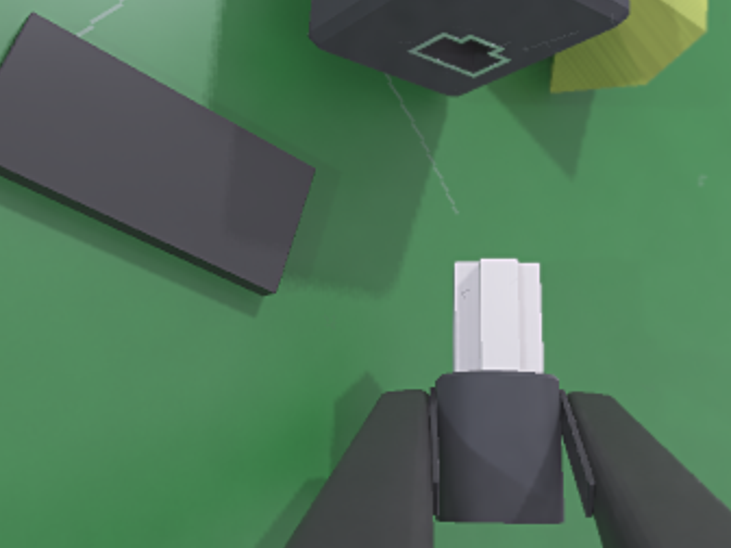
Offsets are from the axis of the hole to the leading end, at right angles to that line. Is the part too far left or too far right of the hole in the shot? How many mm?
Right, 5.9 mm
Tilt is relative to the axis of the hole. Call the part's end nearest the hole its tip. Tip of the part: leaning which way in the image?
Left
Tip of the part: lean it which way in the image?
Right
